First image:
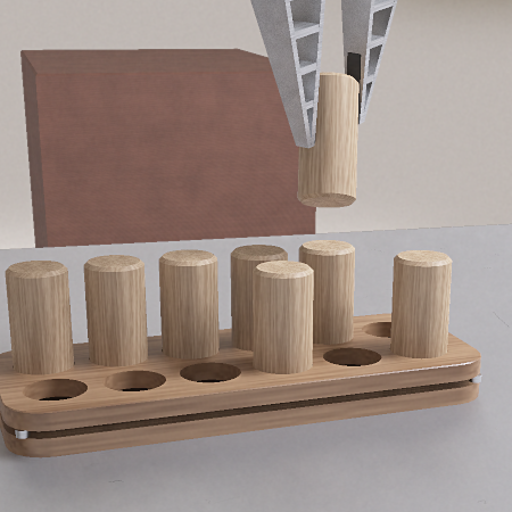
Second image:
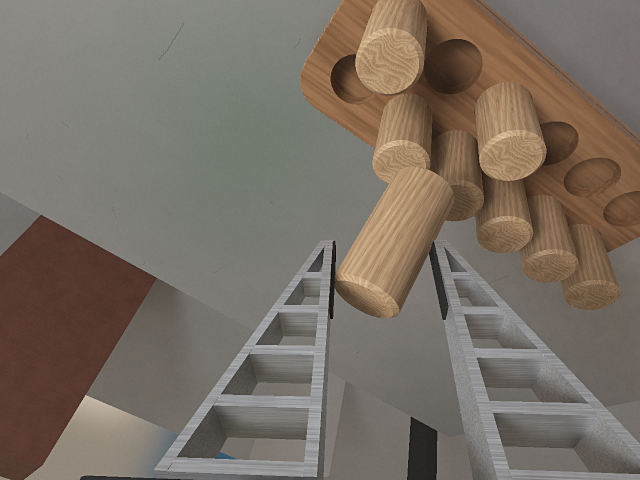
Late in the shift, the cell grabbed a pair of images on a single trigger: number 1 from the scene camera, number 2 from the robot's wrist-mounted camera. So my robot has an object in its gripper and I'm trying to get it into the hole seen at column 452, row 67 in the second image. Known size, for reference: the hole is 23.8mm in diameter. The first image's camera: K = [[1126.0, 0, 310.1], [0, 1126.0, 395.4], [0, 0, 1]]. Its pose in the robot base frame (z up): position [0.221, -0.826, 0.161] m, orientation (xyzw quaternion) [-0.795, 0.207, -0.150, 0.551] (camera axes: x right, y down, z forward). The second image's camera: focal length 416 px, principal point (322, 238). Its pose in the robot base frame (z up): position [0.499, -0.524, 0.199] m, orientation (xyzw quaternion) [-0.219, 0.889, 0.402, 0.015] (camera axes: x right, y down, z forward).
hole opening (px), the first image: (352, 356)
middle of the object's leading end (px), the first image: (326, 202)
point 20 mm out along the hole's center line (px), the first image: (353, 309)
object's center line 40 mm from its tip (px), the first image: (329, 103)
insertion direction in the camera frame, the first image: [-0.01, 0.94, 0.35]
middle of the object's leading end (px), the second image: (424, 187)
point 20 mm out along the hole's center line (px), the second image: (453, 89)
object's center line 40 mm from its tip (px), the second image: (376, 275)
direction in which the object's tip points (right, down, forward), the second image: [0.49, -0.76, 0.42]
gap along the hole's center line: 59.3 mm
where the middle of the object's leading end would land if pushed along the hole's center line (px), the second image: (429, 107)
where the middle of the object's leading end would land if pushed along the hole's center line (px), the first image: (324, 343)
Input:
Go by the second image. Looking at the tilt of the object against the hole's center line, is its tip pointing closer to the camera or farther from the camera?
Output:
closer
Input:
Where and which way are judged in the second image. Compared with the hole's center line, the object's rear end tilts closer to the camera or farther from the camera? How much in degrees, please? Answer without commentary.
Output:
farther, 10 degrees
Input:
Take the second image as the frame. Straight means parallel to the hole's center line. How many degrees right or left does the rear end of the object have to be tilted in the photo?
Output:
20° right.
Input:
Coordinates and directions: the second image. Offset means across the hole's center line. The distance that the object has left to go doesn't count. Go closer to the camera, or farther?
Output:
Closer.
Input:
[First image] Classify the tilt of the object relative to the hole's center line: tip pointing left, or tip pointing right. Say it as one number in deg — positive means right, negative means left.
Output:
0
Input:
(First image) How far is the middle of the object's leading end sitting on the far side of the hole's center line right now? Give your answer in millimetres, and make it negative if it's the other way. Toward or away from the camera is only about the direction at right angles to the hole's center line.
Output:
16.4
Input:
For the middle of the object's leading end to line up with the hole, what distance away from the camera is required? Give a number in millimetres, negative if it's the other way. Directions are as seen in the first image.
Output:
-16.4
